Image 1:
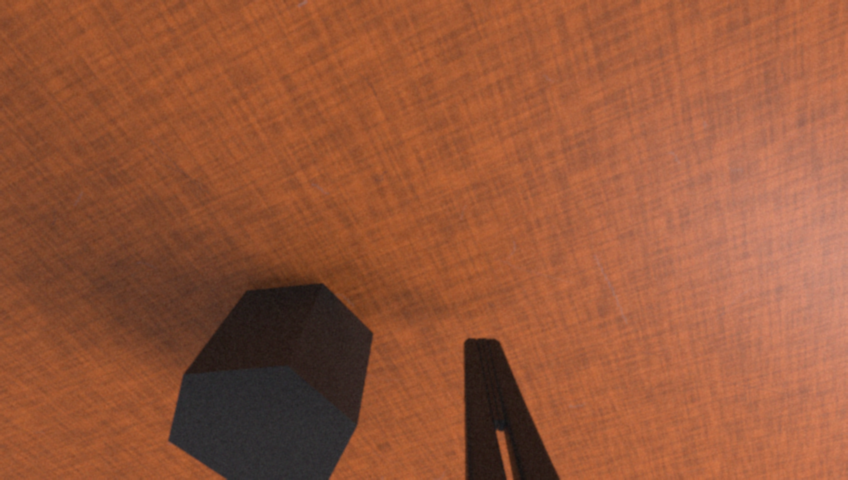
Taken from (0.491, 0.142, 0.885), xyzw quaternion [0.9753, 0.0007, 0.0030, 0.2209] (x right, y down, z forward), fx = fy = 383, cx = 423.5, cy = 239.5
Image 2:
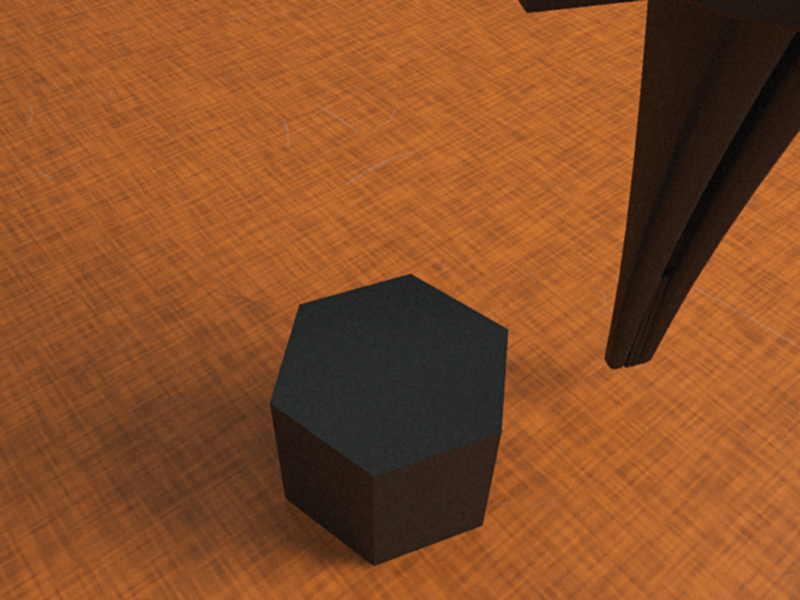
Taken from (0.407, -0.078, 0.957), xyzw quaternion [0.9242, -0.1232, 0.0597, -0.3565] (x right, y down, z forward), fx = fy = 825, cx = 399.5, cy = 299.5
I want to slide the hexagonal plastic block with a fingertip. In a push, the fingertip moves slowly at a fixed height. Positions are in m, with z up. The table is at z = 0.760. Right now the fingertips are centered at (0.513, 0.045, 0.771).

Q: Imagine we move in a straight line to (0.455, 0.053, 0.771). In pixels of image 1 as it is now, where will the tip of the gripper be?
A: (324, 324)

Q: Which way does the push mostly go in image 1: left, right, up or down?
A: left

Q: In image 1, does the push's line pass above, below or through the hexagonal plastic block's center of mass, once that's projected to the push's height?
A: Above it

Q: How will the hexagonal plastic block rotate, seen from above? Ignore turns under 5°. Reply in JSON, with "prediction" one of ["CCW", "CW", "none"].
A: {"prediction": "CCW"}

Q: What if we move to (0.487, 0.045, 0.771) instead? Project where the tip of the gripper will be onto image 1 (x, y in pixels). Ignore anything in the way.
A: (412, 342)

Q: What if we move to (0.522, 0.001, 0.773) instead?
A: (495, 427)

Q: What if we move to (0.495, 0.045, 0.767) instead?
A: (431, 335)

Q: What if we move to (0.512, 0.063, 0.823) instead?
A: (512, 430)
